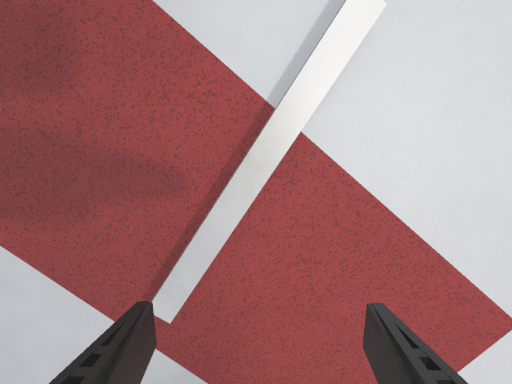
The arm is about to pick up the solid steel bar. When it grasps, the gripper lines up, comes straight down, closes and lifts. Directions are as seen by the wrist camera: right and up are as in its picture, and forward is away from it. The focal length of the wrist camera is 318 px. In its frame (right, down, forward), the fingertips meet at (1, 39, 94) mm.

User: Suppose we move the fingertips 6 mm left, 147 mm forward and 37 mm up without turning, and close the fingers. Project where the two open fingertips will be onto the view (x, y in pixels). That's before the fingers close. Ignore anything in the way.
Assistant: (208, 195) and (290, 195)

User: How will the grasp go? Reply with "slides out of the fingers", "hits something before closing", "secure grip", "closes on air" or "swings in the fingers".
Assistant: swings in the fingers
